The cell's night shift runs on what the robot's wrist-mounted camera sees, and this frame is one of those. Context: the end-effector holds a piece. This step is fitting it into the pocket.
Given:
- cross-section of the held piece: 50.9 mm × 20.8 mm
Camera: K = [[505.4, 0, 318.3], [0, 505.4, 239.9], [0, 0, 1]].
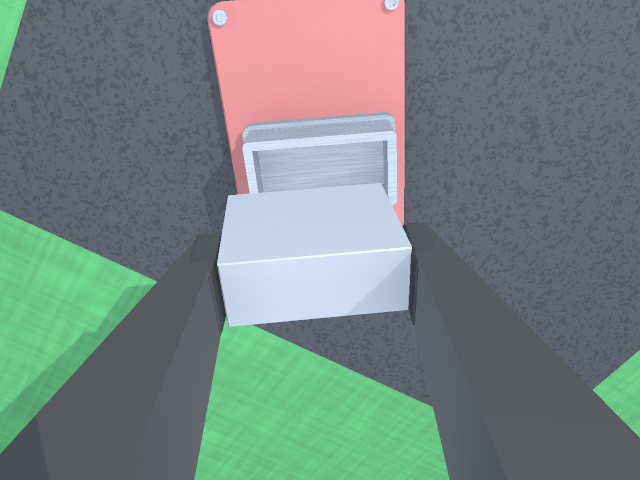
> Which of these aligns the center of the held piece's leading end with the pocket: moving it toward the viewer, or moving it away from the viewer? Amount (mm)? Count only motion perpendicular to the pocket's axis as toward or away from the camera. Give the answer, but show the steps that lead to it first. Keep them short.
Leading end at (307, 216), pocket at (321, 175)
Gap along the axis ≈ 48.2 mm
Pushed straight in, it lands at (308, 165)
Its miss has a component of 9.9 px toward the viewer
Scale that way ≈ 2.2 px/mm
Offset = 9.9 / 2.2 = 4.5 mm
=> Away, 4.5 mm

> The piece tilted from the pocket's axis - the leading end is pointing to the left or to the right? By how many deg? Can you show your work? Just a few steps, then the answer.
Leading end at (307, 216)
30 mm back along its center line: (313, 263)
If it were straight, that would be at (305, 262)
The difference has a component of 7.9 px to the right
At about 3.43 px/mm, that's 7.9 / 3.43 = 2.3 mm
Its rear end leans asin(2.3 / 30) = 4° that way, so its leading end points to the left
=> Left, 4 degrees

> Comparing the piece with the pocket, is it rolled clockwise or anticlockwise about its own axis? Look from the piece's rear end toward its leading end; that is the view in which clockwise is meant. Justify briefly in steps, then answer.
Across its leading end, its midline runs from (232, 222) to (380, 210)
Matched to the pocket, that would run from (232, 224) to (380, 208)
So it's rolled about 2° clockwise
=> Clockwise

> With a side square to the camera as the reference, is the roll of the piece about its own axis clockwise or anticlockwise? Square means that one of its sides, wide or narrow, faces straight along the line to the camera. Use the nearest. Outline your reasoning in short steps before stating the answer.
Across its leading end, its midline runs from (232, 222) to (380, 210)
Square to the camera, that would run from (233, 227) to (380, 205)
So it's rolled about 4° clockwise
=> Clockwise

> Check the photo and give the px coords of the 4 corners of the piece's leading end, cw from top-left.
(228, 194), (380, 182), (380, 236), (236, 248)

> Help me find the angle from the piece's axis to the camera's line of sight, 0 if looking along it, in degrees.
27 degrees

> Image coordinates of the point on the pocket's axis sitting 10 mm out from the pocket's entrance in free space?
(322, 184)

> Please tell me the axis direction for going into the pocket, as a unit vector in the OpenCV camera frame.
[-0.01, -0.49, 0.87]

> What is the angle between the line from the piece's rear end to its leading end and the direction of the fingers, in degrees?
4 degrees
